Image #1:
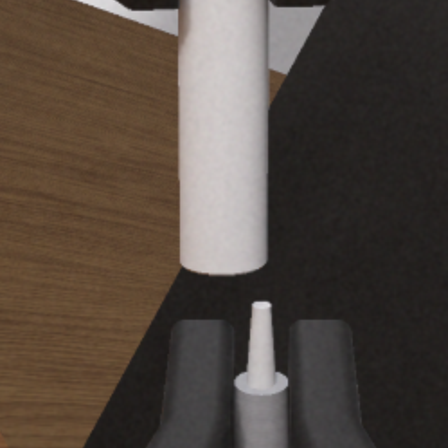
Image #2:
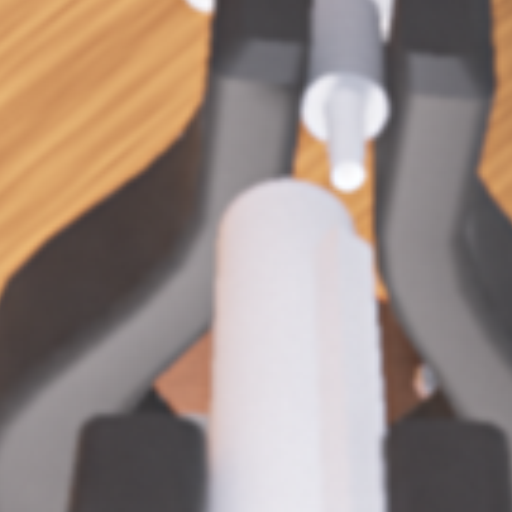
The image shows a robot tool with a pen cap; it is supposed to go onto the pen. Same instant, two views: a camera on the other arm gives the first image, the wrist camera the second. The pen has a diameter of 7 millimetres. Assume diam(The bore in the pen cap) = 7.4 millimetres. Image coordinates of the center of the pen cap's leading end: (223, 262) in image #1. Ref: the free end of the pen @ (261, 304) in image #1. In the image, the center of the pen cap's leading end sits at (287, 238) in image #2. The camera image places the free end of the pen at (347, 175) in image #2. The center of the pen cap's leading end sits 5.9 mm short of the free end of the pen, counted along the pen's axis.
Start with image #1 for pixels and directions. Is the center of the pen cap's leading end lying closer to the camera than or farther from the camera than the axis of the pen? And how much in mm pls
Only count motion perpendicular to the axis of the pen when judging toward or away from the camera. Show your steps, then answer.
Image #1: leading end at (223, 262), pen at (261, 304)
Image #2: leading end at (287, 238), pen at (347, 175)
Let g be the gap along the axis, d the offset away from image #1's camera, and s the offset to the right in image #1
s ≈ -4.3 mm
In image #1 it looks 4.6 mm out along the axis: 0.92 g + 0.39 d + 0.01 s = 4.6
In image #2 it looks 4.3 mm out along the axis: 0.54 g - 0.84 d + 0.11 s = 4.3
Solving: g = 5.9 mm, d = -1.9 mm
Final answer: 1.9 mm closer
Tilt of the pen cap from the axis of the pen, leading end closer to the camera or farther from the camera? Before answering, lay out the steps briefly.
Leading end at (223, 262)
20 mm back along its center line: (222, 86)
If it were straight, that would be at (222, 88)
The difference has a component of 2.4 px farther from the camera
At about 1.88 px/mm, that's 2.4 / 1.88 = 1.3 mm
Its rear end leans asin(1.3 / 20) = 4° that way, so its leading end points closer to the camera
Final answer: Closer
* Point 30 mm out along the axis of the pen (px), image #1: (262, 47)
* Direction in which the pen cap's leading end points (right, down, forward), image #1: [0.00, 0.99, 0.12]
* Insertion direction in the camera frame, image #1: [0.00, 0.98, 0.19]
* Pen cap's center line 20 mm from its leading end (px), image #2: (288, 398)
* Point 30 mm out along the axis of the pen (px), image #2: (359, 437)
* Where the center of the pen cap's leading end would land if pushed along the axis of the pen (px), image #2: (287, 193)
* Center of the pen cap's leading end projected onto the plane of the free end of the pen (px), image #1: (223, 312)
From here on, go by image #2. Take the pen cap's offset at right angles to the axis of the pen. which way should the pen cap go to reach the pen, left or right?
right
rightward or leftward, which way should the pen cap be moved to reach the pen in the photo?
rightward
